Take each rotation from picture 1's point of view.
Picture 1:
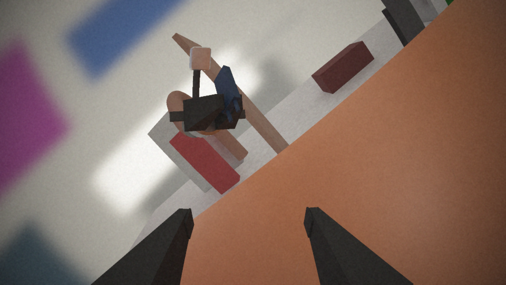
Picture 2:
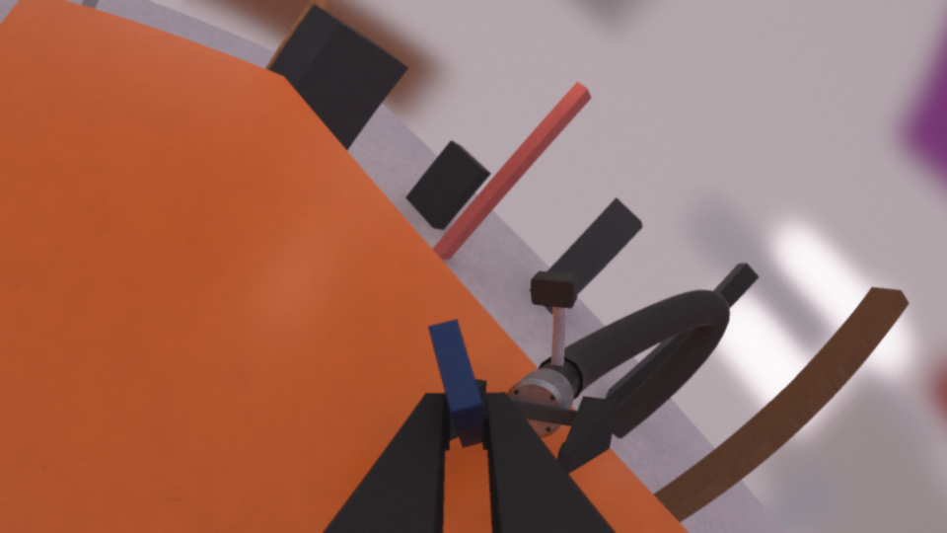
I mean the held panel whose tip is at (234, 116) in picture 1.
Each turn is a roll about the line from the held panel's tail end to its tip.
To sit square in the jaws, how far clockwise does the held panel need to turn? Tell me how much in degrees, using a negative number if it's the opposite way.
-14.5
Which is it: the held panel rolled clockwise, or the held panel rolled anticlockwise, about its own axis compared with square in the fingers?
Clockwise
